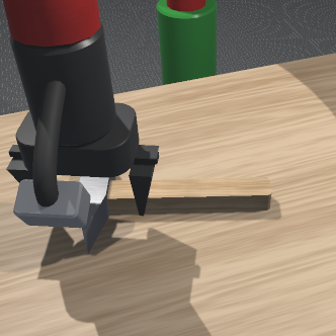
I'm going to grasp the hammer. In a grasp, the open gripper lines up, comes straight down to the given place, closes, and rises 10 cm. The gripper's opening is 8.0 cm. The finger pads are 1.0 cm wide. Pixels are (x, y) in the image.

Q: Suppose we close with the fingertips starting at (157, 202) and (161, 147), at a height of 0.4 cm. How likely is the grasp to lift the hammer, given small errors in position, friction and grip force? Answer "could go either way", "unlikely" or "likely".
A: unlikely
